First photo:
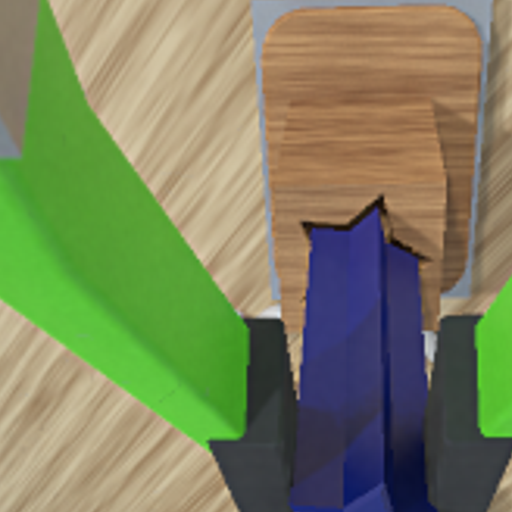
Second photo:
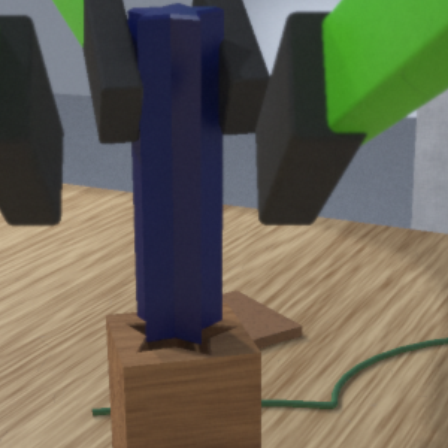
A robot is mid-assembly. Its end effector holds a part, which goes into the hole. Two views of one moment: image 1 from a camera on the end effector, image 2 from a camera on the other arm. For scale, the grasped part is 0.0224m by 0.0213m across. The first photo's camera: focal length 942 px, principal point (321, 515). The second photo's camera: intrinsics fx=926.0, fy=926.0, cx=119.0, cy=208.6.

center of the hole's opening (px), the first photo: (360, 262)
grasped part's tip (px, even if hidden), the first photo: (359, 257)
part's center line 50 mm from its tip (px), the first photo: (358, 408)
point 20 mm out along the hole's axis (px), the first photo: (359, 307)
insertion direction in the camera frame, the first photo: [0.03, -0.64, 0.77]
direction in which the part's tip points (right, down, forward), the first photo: [0.03, -0.70, 0.71]
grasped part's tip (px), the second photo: (177, 327)
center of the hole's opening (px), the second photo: (179, 332)
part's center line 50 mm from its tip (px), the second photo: (175, 141)
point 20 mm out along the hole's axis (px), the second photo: (177, 259)
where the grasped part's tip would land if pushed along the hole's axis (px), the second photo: (177, 330)
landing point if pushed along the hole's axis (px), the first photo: (359, 255)

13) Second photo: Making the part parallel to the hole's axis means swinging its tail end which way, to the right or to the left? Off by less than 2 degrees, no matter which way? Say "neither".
neither

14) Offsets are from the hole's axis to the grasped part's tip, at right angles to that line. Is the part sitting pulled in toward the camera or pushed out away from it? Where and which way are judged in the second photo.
Pushed out away from the camera, 1 mm.

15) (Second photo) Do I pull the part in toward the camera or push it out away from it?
Pull it in toward the camera, 1 mm.

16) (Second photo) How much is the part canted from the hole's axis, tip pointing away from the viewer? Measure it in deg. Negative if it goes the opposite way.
5

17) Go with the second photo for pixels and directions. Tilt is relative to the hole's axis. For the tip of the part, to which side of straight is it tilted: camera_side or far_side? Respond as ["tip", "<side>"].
["tip", "far_side"]

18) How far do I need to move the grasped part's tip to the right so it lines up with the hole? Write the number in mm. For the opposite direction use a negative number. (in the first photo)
0
